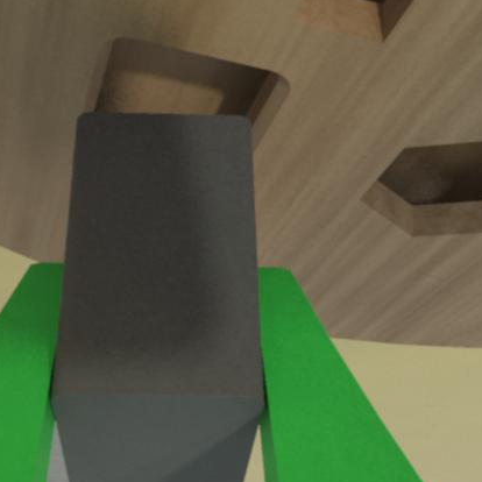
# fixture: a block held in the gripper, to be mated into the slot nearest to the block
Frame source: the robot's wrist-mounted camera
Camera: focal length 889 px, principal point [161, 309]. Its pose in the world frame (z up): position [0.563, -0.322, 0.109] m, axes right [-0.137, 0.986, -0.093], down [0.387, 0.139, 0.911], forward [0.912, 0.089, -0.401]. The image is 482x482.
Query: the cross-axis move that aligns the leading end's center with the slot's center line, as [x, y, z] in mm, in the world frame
[1.3, 0.5, 0.0]

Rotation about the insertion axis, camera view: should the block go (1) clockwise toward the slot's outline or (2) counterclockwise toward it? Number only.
1

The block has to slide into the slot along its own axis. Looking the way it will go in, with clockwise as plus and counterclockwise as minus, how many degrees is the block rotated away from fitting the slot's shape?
-13°

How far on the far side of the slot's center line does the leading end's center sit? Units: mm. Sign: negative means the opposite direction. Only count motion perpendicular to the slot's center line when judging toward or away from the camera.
-1.3

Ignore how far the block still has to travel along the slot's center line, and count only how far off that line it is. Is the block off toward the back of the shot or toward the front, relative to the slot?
Toward the front

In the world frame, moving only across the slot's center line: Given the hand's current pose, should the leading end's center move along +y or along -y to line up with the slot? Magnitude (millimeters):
0.5 mm +y

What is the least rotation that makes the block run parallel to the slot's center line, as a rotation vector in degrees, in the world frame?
[3, 8, 0]

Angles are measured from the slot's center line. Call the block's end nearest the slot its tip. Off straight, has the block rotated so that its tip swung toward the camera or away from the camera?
Away from the camera

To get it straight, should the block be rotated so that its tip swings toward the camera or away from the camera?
Toward the camera

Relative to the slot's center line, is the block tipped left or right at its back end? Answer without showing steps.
right

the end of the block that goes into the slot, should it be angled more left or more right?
right

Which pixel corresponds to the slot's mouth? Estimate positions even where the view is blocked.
[171, 129]

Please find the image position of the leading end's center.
[162, 191]

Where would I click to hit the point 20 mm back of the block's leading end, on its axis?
[159, 304]

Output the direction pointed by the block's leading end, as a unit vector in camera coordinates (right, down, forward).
[0.02, -0.85, 0.52]

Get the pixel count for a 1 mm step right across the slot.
6.4

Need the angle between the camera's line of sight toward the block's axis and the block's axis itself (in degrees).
51

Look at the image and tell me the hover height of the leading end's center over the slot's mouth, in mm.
12.1

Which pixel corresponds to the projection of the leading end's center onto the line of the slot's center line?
[164, 195]

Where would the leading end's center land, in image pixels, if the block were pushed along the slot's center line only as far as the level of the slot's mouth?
[169, 124]
